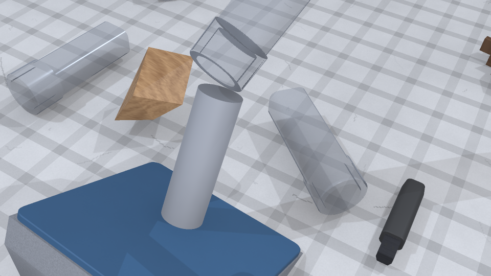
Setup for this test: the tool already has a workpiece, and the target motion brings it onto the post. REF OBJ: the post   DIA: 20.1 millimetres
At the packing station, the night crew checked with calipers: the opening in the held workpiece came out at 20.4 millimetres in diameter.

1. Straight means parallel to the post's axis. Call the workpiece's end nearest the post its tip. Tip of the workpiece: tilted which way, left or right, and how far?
20.2° to the left
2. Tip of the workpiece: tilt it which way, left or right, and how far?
20.2° to the right
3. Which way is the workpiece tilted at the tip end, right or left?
Left
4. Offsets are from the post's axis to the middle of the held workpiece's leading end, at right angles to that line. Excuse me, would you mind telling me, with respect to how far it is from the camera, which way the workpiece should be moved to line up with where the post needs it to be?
Nearer the camera
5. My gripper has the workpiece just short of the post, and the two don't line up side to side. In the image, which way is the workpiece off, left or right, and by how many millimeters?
Left, 5 mm
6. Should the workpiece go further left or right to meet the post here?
right
